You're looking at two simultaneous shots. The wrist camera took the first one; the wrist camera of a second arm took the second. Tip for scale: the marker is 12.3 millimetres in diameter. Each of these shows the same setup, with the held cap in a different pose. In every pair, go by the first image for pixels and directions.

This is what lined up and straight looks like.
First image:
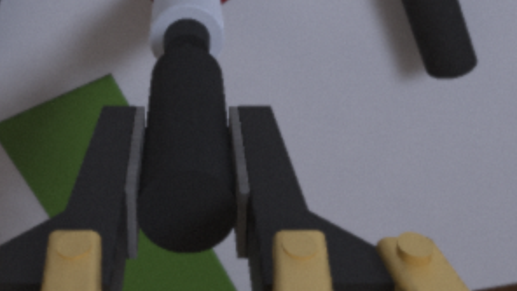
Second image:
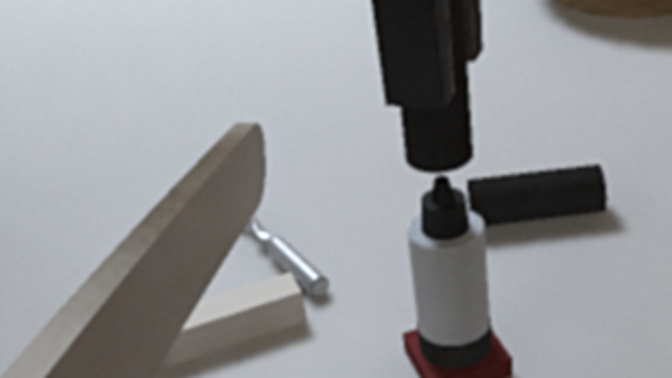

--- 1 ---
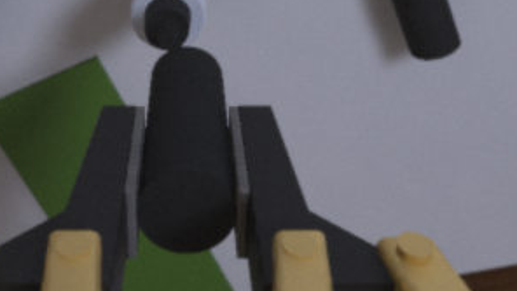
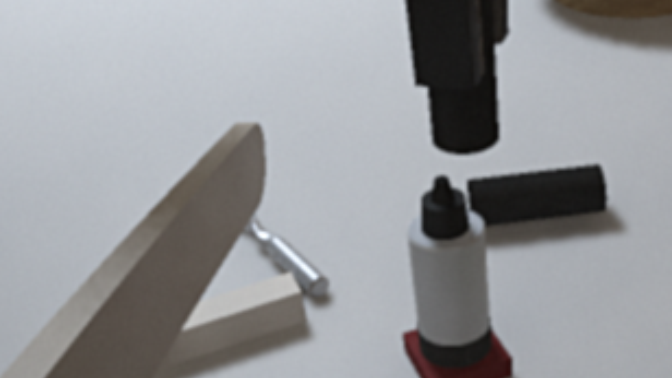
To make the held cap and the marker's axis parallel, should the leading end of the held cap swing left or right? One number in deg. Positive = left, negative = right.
0.0
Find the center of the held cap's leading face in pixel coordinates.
(186, 78)
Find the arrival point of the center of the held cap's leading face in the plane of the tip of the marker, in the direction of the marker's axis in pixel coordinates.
(186, 60)
